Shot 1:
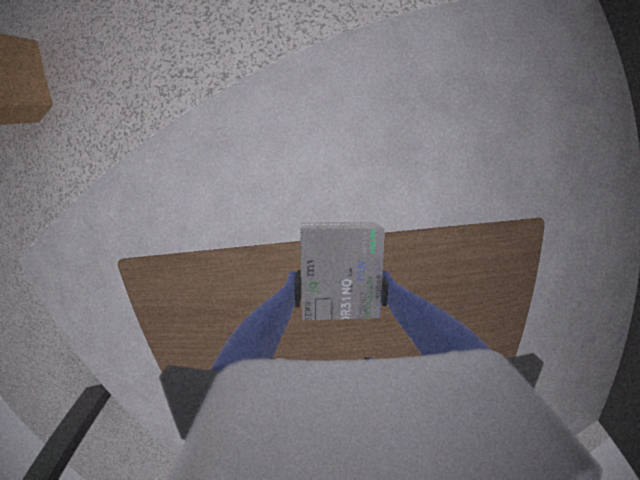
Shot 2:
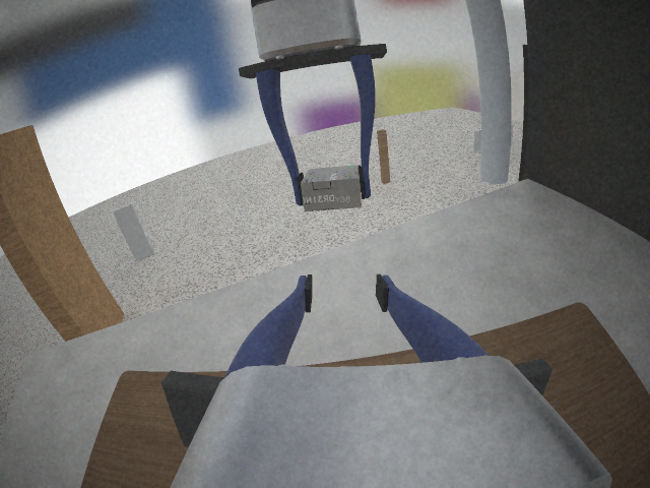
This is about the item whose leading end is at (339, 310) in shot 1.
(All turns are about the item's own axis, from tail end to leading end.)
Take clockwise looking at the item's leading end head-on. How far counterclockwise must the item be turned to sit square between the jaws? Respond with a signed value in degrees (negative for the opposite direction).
2
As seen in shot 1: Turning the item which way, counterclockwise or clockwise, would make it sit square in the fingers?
clockwise
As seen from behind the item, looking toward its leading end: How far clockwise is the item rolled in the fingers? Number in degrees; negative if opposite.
-2
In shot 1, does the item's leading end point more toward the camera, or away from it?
away
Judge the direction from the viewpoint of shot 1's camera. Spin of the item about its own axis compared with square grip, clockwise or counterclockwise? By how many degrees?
2° counterclockwise
